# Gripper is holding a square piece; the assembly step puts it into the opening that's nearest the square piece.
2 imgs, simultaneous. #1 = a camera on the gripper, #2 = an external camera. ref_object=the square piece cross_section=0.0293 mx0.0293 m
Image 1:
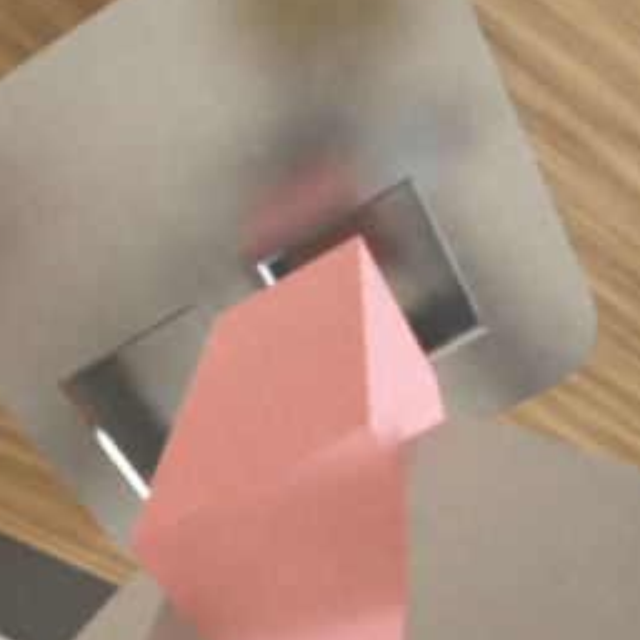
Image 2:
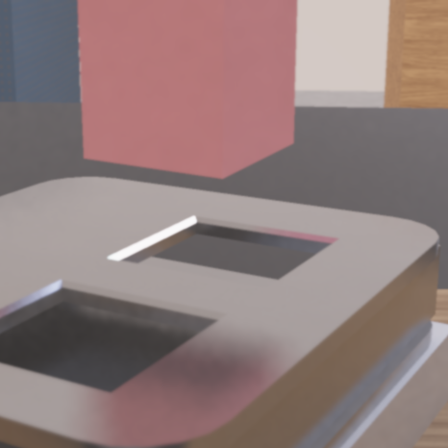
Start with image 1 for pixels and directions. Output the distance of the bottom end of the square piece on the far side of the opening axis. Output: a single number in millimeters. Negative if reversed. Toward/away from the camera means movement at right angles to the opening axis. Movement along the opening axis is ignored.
2
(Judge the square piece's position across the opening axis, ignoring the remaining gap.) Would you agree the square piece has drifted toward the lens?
No
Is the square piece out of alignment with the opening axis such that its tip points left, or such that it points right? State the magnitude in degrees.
right, 1°
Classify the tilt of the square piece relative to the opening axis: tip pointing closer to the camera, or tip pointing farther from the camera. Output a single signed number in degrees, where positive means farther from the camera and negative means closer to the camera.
-2
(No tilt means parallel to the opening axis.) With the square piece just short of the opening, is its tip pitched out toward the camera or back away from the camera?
Out toward the camera
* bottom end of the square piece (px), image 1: (327, 346)
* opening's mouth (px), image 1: (376, 298)
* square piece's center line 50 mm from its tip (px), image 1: (321, 476)
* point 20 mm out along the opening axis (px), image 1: (381, 328)
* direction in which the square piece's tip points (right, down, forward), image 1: [-0.02, -0.52, 0.85]
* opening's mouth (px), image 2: (226, 247)
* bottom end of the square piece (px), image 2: (191, 150)
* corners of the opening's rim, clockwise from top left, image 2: (114, 257), (196, 217), (333, 239), (264, 285)
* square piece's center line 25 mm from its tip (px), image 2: (190, 17)
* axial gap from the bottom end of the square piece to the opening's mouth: 22 mm
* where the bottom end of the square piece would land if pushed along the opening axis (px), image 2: (191, 259)
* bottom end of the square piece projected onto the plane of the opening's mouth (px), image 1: (327, 311)
